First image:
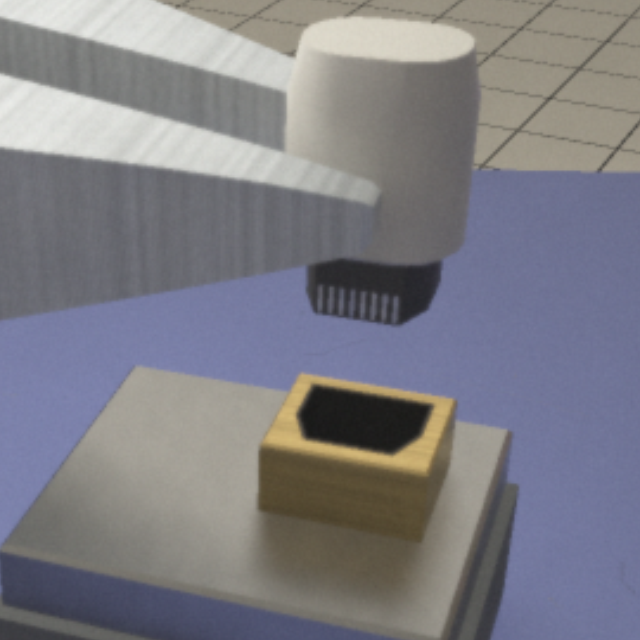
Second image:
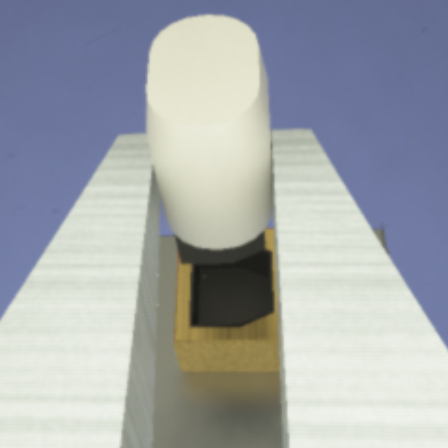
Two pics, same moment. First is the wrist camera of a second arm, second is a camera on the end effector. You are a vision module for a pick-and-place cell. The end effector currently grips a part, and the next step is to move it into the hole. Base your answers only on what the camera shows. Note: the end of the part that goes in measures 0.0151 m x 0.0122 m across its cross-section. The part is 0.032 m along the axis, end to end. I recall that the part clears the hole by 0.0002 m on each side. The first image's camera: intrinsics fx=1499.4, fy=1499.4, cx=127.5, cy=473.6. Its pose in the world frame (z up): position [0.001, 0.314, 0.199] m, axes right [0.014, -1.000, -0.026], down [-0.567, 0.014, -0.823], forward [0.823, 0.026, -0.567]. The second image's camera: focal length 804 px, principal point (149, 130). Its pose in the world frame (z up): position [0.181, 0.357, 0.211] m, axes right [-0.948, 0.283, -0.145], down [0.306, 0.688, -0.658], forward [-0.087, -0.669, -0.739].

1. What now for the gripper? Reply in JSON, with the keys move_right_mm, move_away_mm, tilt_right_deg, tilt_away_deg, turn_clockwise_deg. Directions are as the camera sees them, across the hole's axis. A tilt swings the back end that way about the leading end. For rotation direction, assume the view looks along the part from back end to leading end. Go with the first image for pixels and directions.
{"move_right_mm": 0.1, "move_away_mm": 0.0, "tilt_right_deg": 0, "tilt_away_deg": 0, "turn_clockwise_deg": 0}
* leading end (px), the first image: (368, 298)
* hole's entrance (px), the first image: (360, 420)
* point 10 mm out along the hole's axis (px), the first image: (365, 352)
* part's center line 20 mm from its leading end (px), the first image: (379, 142)
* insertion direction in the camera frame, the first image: [0.03, 0.82, 0.57]
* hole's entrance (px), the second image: (231, 281)
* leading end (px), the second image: (223, 221)
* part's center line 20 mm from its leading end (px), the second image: (211, 133)
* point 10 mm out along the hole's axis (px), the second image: (227, 248)
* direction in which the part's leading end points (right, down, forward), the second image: [0.14, 0.66, 0.74]
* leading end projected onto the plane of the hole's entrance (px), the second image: (231, 282)
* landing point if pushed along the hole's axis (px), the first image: (359, 419)
